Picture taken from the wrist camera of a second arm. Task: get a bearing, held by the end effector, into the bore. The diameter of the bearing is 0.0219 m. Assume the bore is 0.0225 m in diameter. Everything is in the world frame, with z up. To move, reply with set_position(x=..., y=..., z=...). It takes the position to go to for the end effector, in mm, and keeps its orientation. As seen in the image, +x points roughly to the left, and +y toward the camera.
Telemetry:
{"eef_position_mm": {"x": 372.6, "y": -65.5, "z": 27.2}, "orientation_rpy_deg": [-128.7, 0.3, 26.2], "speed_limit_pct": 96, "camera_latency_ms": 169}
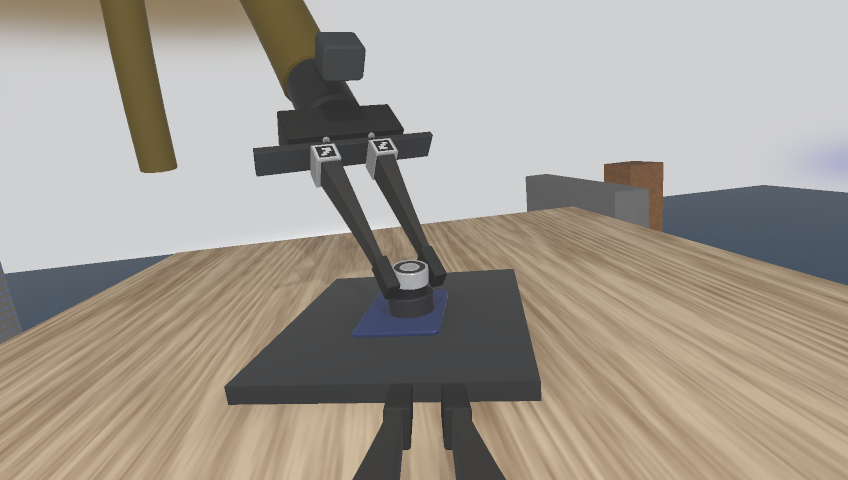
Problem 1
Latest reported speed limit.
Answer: 96%
